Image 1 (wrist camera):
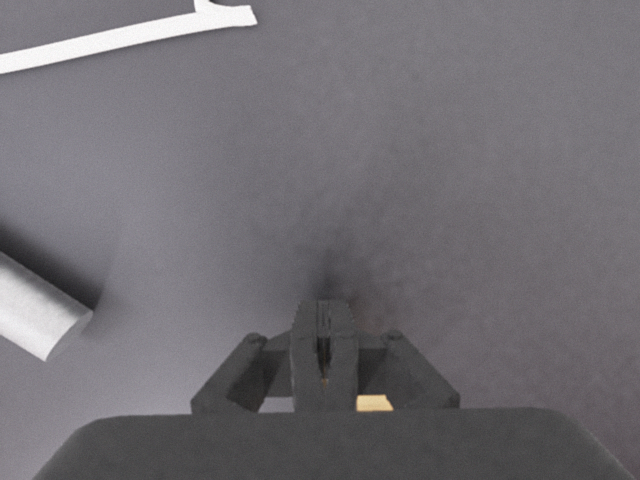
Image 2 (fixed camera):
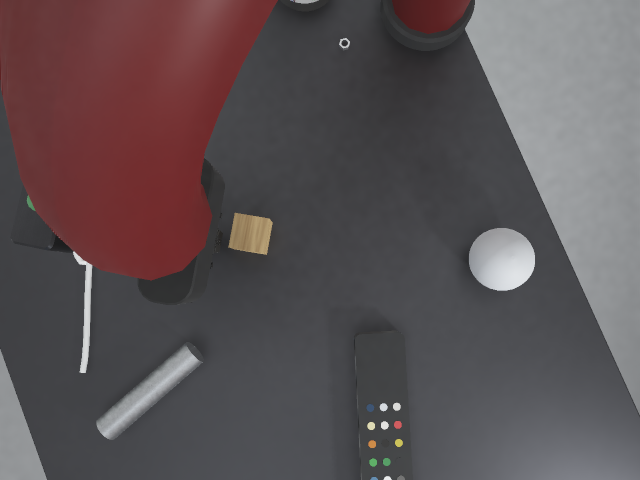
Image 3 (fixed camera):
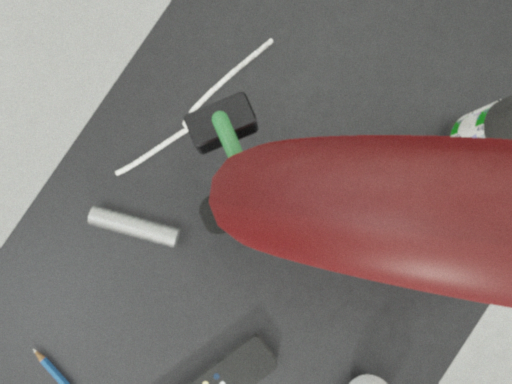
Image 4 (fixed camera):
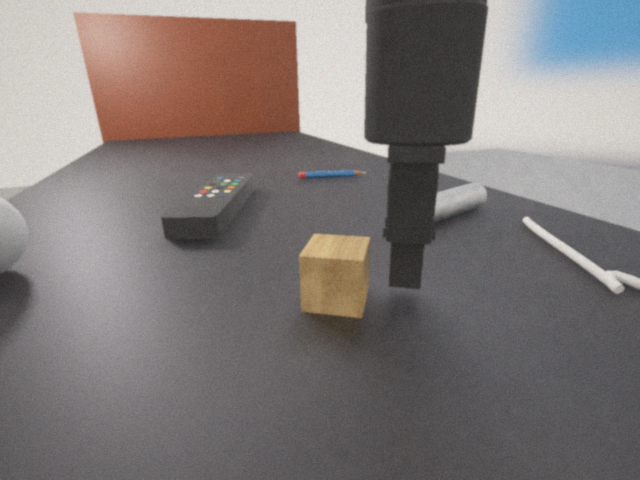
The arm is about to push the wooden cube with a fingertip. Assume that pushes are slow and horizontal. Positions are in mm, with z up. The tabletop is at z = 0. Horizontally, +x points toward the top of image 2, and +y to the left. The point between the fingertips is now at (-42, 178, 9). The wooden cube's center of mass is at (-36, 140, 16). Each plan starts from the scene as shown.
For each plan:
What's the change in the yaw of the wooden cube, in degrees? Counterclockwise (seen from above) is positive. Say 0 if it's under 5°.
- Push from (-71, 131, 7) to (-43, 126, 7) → 48
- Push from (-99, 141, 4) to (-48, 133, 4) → 13
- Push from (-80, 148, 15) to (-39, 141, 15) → 0
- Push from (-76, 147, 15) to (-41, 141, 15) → 0
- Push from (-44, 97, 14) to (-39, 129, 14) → 0
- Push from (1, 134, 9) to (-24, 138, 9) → 0
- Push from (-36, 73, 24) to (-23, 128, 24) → 16
